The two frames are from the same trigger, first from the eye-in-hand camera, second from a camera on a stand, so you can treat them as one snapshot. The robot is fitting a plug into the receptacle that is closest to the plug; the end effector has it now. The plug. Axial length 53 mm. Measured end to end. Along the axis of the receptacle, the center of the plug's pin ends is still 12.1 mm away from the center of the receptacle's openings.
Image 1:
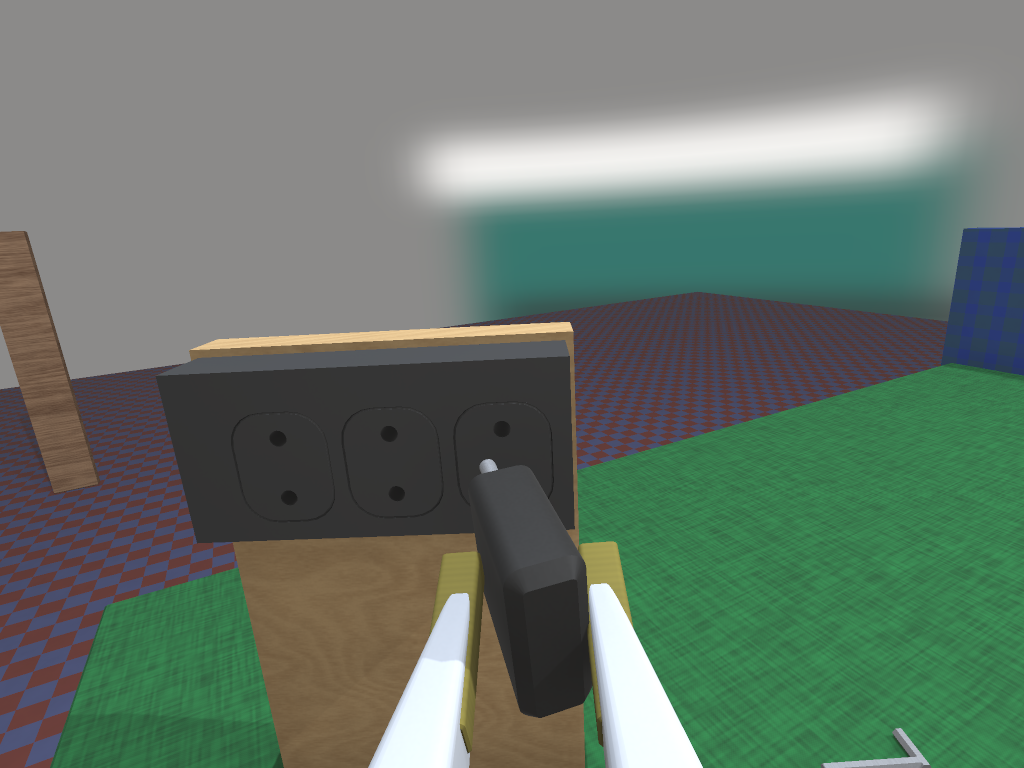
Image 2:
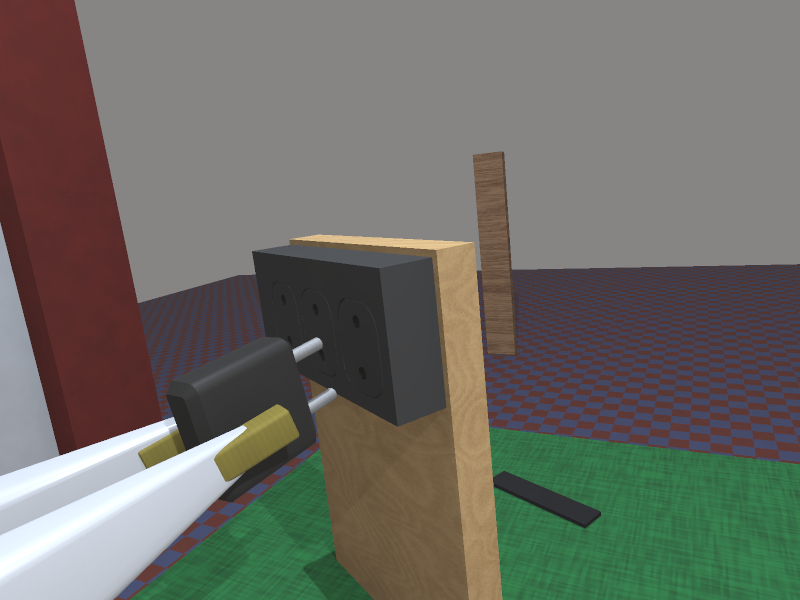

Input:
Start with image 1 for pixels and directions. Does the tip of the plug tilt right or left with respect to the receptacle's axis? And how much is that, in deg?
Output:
18° left

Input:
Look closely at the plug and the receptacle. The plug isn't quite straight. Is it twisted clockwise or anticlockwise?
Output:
anticlockwise

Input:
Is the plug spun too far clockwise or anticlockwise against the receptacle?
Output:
anticlockwise

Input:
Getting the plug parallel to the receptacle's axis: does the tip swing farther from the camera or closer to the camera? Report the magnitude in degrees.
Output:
3° farther

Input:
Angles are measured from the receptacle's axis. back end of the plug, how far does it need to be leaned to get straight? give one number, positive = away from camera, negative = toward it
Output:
-3°

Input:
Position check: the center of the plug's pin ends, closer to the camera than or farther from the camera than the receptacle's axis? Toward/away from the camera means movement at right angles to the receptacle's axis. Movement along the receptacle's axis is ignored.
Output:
Farther

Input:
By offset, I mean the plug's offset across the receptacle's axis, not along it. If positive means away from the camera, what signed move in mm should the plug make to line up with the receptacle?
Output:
-5.4 mm
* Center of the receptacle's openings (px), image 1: (504,459)
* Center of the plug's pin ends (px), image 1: (491,495)
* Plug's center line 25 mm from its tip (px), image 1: (515,554)
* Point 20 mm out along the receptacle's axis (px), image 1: (500,492)
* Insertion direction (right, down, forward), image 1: [0.02, -0.28, 0.96]
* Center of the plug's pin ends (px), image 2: (326,368)
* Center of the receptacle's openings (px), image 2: (359,347)
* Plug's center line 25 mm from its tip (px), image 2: (270,401)
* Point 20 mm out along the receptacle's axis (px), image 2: (307,362)
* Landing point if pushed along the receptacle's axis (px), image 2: (356,359)
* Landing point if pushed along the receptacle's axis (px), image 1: (493,475)

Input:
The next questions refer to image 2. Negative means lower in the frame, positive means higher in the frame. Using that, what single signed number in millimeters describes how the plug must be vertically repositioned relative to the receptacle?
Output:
+3.5 mm

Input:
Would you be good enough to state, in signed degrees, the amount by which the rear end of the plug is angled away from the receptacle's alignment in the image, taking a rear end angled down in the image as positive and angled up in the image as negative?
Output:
+11°

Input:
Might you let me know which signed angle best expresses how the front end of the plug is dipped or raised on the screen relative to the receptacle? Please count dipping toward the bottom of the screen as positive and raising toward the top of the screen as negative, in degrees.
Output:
-11°
